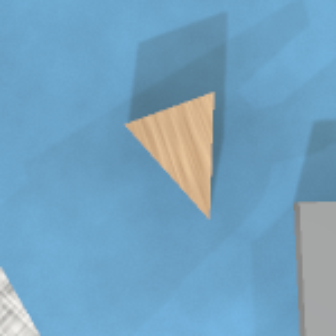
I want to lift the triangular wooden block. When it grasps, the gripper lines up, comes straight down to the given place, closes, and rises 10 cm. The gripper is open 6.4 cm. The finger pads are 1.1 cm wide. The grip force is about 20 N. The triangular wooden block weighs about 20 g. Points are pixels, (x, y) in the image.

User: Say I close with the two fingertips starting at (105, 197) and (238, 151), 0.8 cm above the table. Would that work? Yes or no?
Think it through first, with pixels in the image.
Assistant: Way in: clear.
The fingers overlap it by 2.2 cm from their tips.
Width at the pads: 2.2 cm
Once gripped, the pads press on it about 20° from head-on.
Weight: about 20 g
Center of mass: (182, 146), 1.0 cm horizontally from the middle of where it's gripped
The pads can hold that.
Answer: Yes
